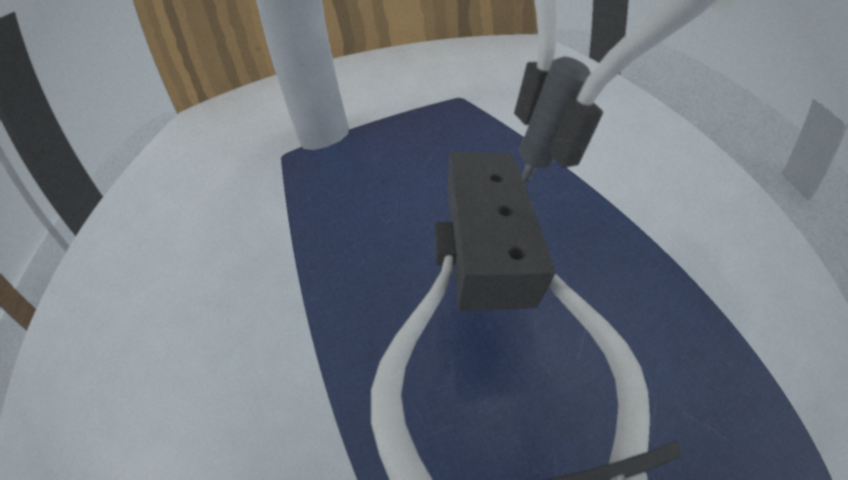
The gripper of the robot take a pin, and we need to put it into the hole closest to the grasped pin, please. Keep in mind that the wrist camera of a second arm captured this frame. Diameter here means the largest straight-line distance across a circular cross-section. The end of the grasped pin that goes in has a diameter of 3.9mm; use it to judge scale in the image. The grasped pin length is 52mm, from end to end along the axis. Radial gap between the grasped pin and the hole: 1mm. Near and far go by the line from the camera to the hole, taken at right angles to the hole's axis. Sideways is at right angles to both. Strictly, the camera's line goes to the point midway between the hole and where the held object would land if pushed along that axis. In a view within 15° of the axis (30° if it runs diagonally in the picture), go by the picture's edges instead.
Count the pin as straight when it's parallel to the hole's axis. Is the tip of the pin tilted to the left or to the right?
The tip is tilted to the left.
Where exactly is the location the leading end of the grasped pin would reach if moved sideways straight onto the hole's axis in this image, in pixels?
(511, 186)
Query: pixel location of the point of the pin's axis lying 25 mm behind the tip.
(545, 135)
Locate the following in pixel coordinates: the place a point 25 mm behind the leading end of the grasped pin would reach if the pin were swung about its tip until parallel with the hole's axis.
(536, 126)
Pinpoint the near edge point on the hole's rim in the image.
(504, 214)
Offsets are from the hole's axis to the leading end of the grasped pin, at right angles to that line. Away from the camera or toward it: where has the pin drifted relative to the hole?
Away from it
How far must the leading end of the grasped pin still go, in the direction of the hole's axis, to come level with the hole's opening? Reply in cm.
1.2 cm
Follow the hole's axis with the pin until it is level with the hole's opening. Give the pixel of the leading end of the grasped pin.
(516, 207)
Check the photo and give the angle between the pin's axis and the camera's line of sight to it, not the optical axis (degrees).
47
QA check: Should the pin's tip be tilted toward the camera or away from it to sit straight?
The tip should be tilted 9° toward the camera.
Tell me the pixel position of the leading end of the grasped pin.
(522, 184)
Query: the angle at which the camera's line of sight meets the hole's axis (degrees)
50
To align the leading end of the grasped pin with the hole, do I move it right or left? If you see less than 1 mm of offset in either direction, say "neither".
left
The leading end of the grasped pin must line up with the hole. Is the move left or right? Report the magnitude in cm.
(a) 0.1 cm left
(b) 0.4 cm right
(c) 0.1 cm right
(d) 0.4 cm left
d
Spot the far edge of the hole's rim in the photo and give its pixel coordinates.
(506, 205)
